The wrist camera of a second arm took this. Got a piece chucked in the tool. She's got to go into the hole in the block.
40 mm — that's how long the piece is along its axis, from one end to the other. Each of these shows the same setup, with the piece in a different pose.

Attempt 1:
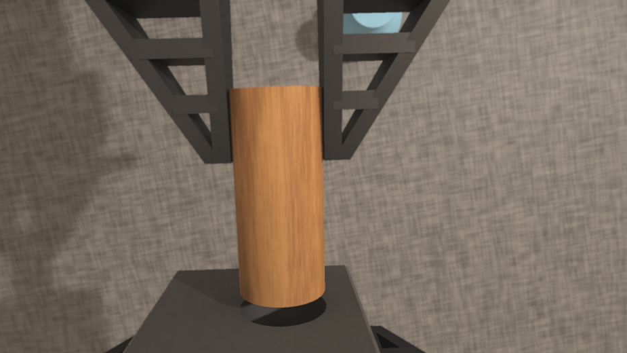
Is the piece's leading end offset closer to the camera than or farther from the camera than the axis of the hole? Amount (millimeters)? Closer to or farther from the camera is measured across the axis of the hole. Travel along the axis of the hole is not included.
farther, 0.2 mm

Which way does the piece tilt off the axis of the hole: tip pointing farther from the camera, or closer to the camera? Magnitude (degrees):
0°

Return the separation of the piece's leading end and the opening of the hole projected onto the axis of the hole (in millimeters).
3.7 mm

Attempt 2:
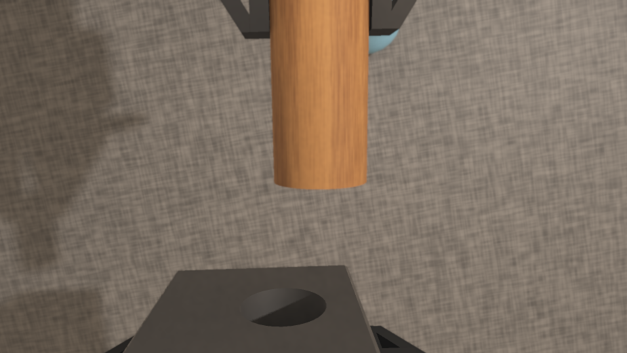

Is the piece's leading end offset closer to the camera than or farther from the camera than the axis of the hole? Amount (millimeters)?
closer, 2.7 mm

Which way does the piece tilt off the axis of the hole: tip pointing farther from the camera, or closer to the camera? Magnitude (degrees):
0°

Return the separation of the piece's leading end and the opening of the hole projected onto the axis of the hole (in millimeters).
26.3 mm
